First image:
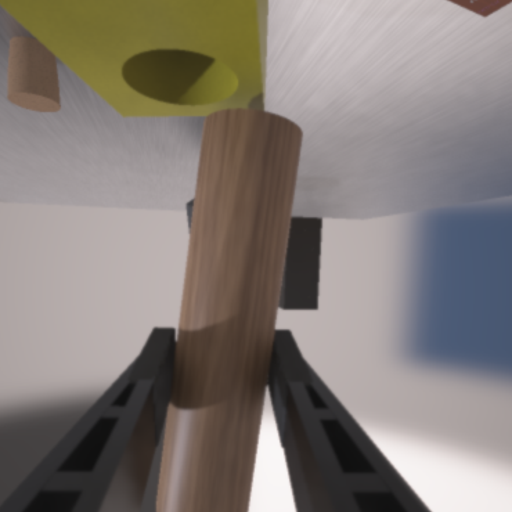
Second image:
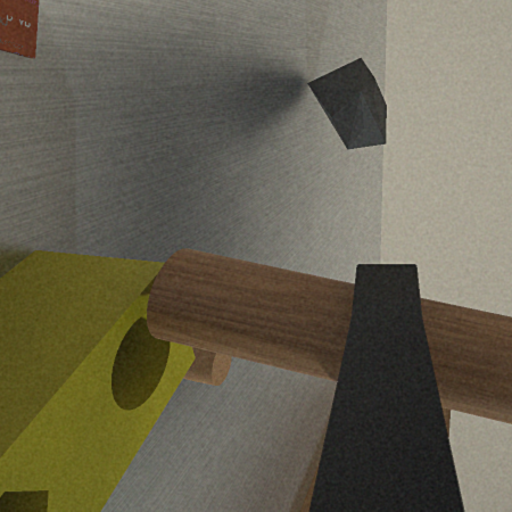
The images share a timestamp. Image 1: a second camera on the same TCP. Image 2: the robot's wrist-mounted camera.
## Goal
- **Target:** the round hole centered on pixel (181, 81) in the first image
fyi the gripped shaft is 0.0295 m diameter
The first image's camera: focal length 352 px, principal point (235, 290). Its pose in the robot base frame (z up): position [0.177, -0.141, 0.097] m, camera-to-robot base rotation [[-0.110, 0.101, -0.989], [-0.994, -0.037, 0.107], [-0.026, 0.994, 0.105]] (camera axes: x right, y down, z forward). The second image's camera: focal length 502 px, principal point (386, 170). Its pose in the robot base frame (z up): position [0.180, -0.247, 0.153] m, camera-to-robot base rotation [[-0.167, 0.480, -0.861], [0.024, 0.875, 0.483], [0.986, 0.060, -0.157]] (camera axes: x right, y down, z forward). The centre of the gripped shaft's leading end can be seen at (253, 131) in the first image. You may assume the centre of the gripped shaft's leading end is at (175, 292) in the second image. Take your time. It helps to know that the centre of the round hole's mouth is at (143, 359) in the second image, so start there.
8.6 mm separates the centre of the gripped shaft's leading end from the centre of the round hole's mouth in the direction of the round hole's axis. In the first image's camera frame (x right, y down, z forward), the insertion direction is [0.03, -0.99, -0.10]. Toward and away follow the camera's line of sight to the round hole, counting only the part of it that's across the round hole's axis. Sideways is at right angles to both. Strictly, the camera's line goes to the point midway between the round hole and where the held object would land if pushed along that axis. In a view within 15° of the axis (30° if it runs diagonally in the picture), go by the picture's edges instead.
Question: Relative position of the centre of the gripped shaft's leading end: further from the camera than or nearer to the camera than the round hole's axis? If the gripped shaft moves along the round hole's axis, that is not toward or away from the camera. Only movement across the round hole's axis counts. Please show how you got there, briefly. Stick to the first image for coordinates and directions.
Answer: The first image: leading end at (253, 131), round hole at (181, 81)
The second image: leading end at (175, 292), round hole at (143, 359)
Let g be the gap along the axis, d the offset away from the first image's camera, and s the offset to the right in the first image
s ≈ 20.4 mm
In the first image it looks 10.8 mm out along the axis: 0.91 g + 0.41 d - 0.04 s = 10.8
In the second image it looks -21.3 mm across the axis (down is positive): -0.69 d - 0.72 s = -21.3
Solving: g = 8.4 mm, d = 9.6 mm
=> further

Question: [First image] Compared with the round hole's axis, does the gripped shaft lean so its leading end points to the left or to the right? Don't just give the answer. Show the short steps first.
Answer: Leading end at (253, 131)
50 mm back along its center line: (230, 297)
If it were straight, that would be at (248, 298)
The difference has a component of 17.6 px to the left
At about 3.22 px/mm, that's 17.6 / 3.22 = 5.5 mm
Its back end leans asin(5.5 / 50) = 6° that way, so its leading end points to the right
=> right

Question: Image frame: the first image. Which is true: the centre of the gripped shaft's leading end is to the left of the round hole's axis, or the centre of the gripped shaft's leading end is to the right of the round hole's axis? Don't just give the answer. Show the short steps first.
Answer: Leading end at (253, 131), round hole at (181, 81)
Gap along the axis ≈ 8.6 mm
Pushed straight in, it lands at (253, 100)
Its miss has a component of 73.0 px to the right
Scale that way ≈ 3.58 px/mm
Offset = 73.0 / 3.58 = 20.4 mm
=> right

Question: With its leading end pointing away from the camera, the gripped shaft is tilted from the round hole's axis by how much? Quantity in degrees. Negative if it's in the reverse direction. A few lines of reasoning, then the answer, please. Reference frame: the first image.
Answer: If it were straight, the gripped shaft would be seen about 72° from end-on
It's seen about 70° from end-on
Its back end leans 72 - 70 = 2° nearer to the camera, so its leading end points further from the camera
=> 2
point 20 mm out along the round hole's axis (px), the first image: (180, 159)
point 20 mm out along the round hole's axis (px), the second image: (200, 367)
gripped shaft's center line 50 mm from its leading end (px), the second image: (320, 325)
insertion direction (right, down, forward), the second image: [-0.99, -0.06, 0.16]
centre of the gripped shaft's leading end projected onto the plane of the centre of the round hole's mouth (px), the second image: (151, 290)
